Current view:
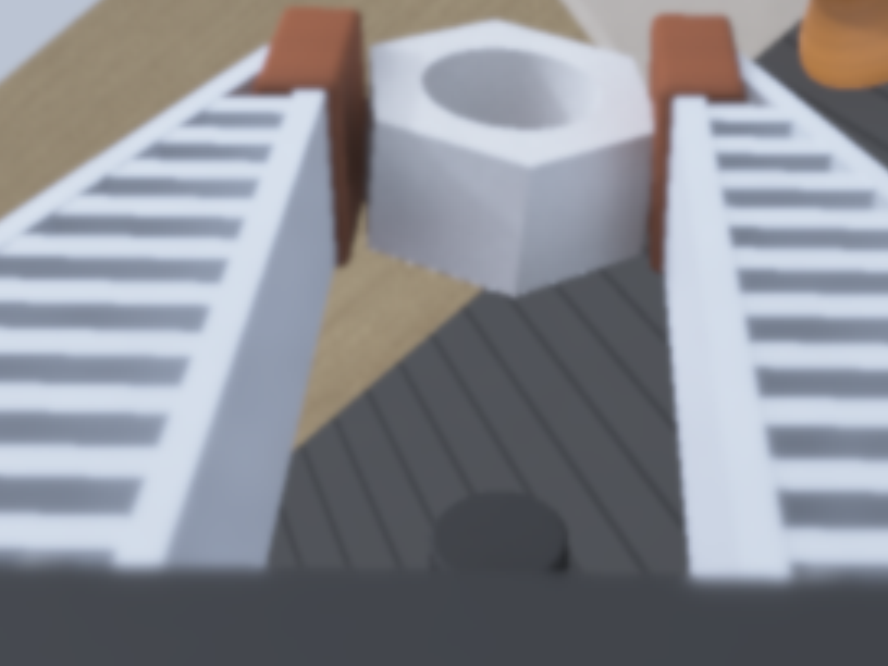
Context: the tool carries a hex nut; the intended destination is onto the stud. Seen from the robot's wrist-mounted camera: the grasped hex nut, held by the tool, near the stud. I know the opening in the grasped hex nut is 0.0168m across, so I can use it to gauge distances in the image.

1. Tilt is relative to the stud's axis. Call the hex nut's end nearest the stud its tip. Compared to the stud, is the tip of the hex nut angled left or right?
Left.

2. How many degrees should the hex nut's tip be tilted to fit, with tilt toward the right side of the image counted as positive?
6°

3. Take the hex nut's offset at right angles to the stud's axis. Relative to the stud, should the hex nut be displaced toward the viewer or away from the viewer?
Away from the viewer
